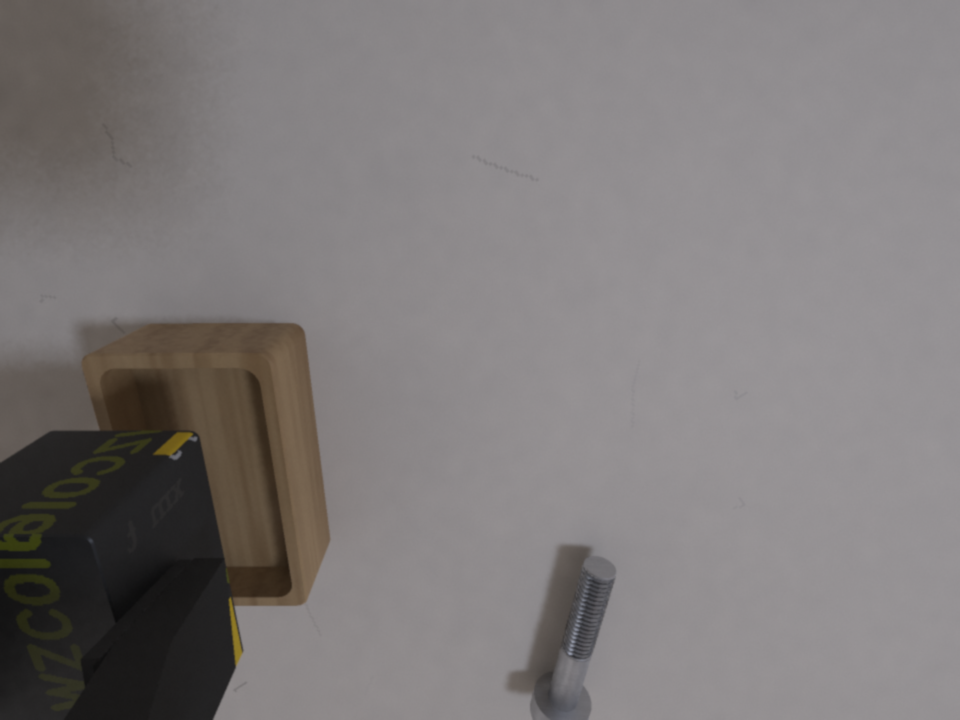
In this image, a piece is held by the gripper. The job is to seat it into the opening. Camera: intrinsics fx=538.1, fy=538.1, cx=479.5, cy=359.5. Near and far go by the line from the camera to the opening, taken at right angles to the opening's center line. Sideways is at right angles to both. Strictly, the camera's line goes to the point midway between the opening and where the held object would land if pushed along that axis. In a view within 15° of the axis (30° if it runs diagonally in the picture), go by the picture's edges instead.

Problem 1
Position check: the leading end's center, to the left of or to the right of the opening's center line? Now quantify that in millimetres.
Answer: 0.0 mm
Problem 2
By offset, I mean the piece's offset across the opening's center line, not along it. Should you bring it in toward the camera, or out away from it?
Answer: In toward the camera
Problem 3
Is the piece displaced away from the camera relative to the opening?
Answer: Yes
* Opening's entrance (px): [203, 492]
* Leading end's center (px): [154, 552]
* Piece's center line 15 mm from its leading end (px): [96, 621]
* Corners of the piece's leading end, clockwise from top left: [45, 430], [199, 430], [244, 654], [116, 654]
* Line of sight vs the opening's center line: 42.3°
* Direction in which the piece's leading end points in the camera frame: [0.00, -0.35, 0.94]
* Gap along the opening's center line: 13.2 mm
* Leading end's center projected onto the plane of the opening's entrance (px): [192, 506]
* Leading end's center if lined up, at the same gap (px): [166, 537]
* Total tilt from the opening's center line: 0.0°
